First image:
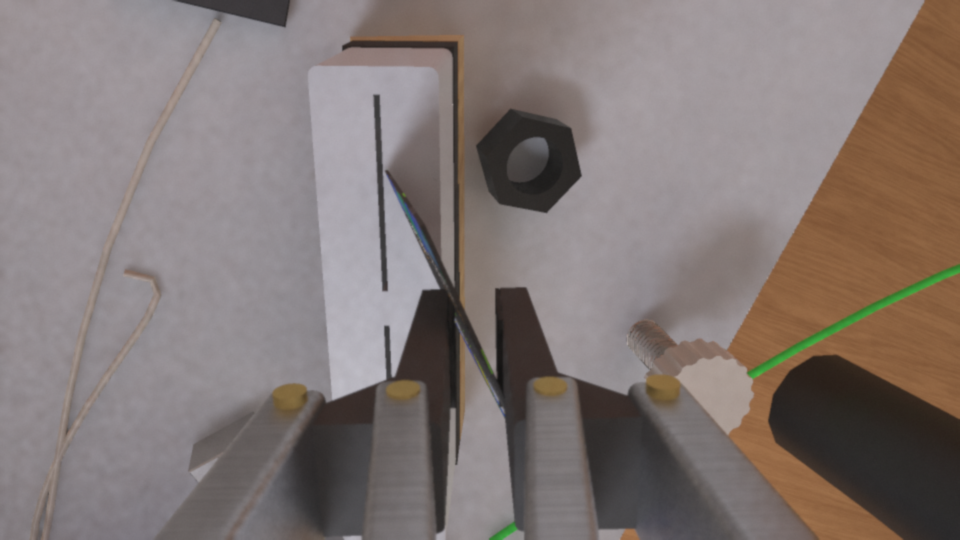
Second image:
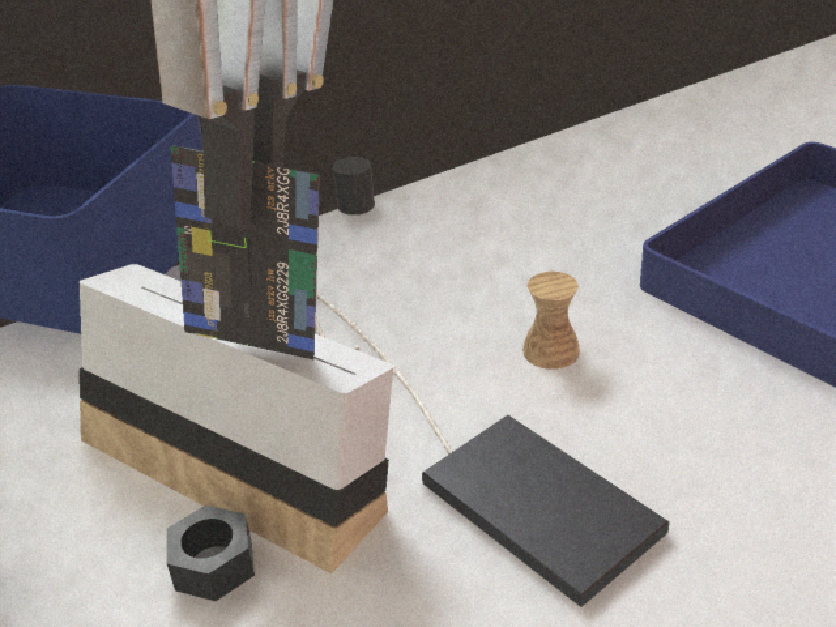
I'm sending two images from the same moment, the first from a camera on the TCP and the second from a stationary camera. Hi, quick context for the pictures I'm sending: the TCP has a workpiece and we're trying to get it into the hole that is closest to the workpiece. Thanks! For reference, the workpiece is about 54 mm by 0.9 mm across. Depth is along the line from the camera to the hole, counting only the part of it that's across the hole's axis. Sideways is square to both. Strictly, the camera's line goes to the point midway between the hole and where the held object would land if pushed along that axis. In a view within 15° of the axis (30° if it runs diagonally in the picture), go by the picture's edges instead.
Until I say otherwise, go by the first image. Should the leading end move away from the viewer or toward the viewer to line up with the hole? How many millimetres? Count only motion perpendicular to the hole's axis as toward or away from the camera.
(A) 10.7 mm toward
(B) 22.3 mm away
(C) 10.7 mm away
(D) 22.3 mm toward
A

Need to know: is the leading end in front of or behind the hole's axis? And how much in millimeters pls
10.7 mm behind

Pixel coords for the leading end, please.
[427, 259]

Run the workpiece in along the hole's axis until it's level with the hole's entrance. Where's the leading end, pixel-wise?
[428, 257]

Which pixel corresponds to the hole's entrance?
[381, 197]

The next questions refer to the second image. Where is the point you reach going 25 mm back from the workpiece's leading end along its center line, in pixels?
[247, 296]

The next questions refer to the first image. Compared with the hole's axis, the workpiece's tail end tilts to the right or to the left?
Right

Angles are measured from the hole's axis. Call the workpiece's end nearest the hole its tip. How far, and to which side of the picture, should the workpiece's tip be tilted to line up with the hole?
9° to the right

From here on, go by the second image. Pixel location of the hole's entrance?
[301, 352]

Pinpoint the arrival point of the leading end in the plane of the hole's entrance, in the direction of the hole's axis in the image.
[248, 348]

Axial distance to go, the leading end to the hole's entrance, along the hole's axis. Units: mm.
1.4 mm

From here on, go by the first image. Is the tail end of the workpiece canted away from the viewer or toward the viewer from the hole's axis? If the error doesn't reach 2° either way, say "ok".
Toward

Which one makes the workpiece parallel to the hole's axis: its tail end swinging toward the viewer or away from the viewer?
Away

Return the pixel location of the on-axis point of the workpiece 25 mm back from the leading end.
[440, 281]

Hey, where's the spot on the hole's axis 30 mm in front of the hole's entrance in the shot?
[359, 234]

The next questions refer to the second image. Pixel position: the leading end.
[249, 345]

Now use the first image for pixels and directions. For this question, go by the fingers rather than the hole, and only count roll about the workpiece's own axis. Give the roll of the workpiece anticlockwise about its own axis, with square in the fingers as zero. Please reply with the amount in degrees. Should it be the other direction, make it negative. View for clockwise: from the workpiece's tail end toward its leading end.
22

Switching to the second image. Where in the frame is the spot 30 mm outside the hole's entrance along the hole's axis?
[305, 283]

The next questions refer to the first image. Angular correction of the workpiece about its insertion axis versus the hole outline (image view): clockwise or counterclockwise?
clockwise

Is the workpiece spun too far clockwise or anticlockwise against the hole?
anticlockwise

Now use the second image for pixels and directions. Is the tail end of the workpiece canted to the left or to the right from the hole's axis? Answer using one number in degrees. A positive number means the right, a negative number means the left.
-2

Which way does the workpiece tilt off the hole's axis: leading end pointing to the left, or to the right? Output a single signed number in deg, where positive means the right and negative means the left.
2

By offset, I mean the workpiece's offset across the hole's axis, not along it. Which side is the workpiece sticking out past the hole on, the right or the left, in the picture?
left

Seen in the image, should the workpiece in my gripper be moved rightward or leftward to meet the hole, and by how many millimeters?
Rightward, 21.0 mm
